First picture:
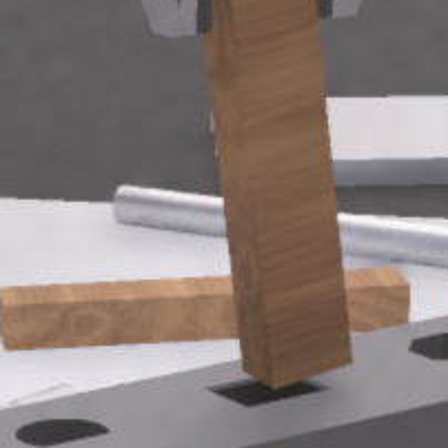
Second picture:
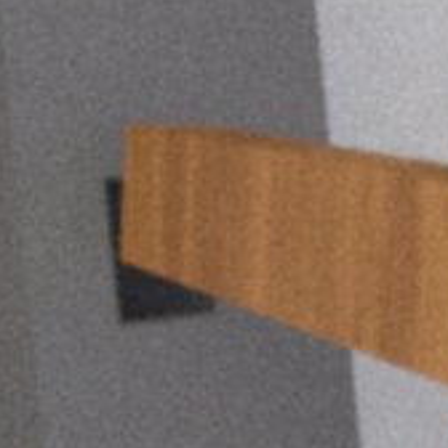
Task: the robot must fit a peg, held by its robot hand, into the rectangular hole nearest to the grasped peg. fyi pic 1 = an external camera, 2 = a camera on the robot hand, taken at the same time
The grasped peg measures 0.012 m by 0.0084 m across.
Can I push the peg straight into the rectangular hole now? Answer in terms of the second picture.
No. Tilt the peg's tail end 8° toward the top of the picture, pivoting on its leading end. Turn it 5° anticlockwise, as seen from its tail end. Move the peg 4.8 mm toward the bottom of the picture. Then guide it straight in.
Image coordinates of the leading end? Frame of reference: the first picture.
[297, 367]
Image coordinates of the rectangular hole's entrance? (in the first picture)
[267, 388]
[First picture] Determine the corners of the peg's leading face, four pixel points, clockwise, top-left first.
[242, 371], [319, 346], [352, 363], [275, 389]
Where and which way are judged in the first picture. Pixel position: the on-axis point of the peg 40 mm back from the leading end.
[266, 77]
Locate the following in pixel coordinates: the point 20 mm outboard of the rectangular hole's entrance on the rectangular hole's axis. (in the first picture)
[268, 241]
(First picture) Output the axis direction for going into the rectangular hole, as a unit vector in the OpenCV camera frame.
[0.01, 0.94, 0.35]
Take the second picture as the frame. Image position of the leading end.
[167, 192]
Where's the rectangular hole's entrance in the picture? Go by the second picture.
[163, 245]
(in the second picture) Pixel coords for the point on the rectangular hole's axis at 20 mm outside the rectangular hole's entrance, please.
[259, 246]
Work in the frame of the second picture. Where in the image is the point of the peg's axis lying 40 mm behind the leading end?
[408, 256]
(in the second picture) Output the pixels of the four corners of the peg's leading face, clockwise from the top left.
[126, 124], [213, 125], [207, 258], [121, 260]
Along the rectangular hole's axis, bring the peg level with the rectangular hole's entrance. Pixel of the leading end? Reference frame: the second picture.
[158, 193]
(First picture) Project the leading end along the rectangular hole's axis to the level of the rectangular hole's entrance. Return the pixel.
[297, 382]
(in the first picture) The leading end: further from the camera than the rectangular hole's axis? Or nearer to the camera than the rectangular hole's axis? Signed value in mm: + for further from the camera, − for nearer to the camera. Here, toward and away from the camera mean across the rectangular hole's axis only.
2.8
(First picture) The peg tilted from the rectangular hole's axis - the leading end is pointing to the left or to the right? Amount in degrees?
Right, 6°
